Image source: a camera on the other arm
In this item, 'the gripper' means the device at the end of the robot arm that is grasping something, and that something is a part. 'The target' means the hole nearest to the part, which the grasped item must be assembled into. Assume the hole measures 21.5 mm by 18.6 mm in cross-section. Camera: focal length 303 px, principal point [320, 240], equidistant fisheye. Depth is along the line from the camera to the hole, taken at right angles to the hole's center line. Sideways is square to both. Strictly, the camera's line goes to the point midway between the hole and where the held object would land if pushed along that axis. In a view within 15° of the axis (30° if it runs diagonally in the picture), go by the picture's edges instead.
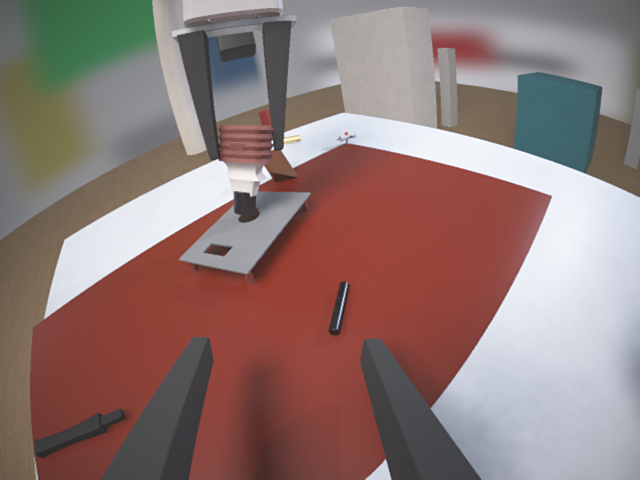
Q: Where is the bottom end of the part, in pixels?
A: [244, 212]
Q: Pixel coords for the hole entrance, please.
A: [248, 216]
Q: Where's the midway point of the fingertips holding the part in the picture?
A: [246, 154]
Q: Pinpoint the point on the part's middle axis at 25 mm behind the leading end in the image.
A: [244, 182]
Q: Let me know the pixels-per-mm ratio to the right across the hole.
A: 1.2
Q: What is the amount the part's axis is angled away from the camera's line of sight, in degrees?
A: 74 degrees
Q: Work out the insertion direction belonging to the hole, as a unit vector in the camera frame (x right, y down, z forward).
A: [0.17, 0.79, 0.58]
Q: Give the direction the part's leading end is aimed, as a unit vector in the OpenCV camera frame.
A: [-0.07, 0.93, 0.36]
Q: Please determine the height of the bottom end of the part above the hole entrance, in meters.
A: 0.0058 m
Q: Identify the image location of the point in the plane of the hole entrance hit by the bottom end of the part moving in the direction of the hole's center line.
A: [246, 218]
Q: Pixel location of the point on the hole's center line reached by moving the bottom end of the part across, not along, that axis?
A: [246, 210]
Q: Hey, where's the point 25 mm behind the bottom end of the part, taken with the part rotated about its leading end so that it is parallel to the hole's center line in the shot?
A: [235, 185]
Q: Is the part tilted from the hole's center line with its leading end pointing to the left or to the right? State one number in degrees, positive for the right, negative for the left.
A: -18
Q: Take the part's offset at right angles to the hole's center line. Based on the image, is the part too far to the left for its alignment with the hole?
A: Yes
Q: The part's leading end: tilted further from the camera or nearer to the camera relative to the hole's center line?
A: nearer
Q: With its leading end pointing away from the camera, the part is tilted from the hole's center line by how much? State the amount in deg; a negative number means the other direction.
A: -10
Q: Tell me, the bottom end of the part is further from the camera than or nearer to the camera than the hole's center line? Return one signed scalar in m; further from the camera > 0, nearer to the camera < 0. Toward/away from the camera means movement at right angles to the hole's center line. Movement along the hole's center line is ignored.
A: -0.0018
